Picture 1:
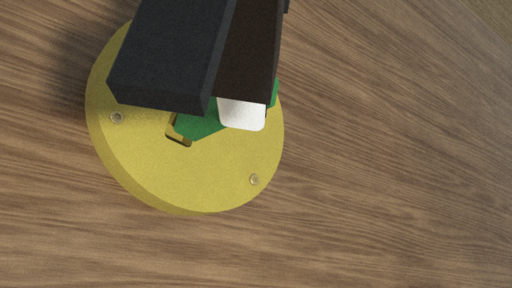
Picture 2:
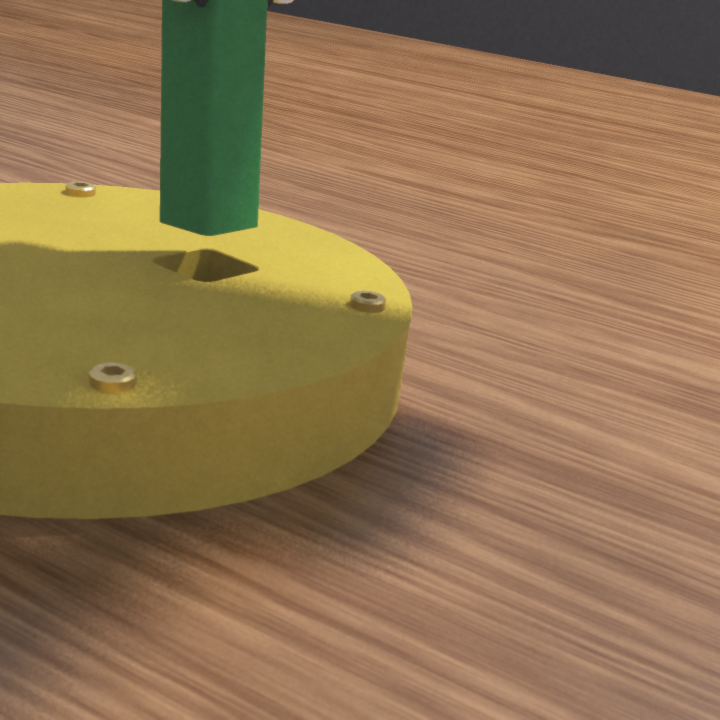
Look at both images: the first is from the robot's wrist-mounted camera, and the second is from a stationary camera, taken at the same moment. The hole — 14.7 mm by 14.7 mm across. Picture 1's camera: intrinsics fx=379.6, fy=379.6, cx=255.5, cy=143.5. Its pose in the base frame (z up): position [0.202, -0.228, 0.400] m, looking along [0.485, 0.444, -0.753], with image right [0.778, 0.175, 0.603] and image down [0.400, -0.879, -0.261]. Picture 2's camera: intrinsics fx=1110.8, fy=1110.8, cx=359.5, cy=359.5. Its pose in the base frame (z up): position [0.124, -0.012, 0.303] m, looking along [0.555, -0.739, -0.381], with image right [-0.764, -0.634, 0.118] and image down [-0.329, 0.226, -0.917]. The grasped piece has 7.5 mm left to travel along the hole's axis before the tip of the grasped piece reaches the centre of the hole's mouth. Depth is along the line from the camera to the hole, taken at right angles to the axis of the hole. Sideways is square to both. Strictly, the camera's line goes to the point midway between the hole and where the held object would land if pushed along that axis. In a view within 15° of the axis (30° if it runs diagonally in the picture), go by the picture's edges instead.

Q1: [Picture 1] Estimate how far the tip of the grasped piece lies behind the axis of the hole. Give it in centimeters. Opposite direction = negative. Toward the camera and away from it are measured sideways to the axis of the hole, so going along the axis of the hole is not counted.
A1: -0.01
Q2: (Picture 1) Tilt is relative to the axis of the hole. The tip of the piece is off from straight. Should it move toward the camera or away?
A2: away
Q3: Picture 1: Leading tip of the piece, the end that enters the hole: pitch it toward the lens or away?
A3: Away
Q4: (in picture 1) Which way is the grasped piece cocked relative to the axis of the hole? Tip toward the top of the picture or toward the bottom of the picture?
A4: Up
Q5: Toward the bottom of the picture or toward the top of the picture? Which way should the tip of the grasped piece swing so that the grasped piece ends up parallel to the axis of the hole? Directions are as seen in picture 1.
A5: Down
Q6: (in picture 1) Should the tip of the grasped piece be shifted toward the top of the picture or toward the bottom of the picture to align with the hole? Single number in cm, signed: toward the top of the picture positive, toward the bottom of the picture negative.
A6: -0.01
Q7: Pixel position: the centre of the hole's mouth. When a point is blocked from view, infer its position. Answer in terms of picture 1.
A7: [181, 129]
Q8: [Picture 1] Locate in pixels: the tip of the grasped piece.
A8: [188, 124]
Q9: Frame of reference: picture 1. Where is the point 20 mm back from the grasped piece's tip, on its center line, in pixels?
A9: [212, 112]
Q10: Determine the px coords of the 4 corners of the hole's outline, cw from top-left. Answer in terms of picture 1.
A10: [172, 110], [197, 123], [190, 148], [163, 136]
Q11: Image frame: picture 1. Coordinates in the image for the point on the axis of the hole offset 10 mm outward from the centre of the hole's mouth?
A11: [191, 123]
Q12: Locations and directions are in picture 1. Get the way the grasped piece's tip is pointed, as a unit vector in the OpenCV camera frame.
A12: [-0.65, 0.24, 0.72]
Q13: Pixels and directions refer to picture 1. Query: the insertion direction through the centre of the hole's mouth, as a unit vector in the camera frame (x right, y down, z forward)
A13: [-0.60, 0.26, 0.75]
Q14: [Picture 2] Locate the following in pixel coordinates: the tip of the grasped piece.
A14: [209, 223]
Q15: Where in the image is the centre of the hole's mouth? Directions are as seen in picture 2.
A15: [205, 264]
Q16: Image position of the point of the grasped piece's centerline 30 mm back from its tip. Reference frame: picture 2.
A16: [213, 48]
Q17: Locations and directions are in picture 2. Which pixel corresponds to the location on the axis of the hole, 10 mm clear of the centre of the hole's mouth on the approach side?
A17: [209, 210]
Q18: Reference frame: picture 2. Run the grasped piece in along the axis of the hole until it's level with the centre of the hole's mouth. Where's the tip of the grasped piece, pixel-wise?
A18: [206, 264]
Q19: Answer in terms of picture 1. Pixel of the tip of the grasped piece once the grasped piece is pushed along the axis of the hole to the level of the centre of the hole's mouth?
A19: [181, 129]
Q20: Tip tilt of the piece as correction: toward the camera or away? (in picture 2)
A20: As correction, the tip should be tilted 2° away from the camera.
